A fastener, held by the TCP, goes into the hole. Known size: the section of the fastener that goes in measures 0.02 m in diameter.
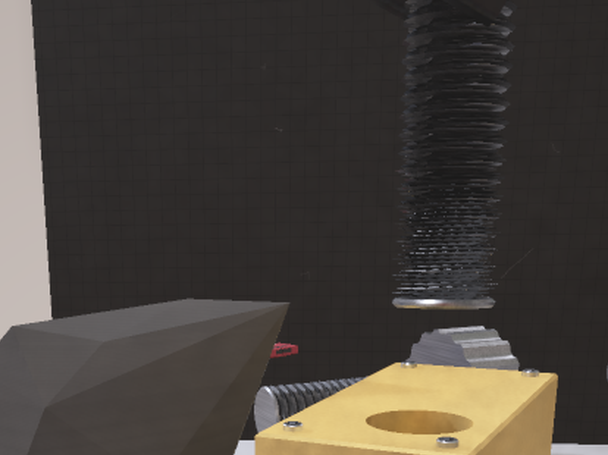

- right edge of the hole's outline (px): (473, 423)
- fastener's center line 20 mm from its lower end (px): (449, 198)
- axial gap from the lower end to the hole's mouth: 22 mm
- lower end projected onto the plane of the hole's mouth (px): (436, 417)

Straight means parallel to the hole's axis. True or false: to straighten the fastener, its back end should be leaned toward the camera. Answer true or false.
true

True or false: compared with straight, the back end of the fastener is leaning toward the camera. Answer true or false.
false

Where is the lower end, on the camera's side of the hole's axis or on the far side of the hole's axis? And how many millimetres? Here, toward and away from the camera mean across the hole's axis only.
4 mm to the far side

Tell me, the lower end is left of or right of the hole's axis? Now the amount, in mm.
3 mm right

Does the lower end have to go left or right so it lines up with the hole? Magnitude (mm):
3 mm left

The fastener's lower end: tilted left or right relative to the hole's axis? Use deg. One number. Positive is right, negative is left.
0
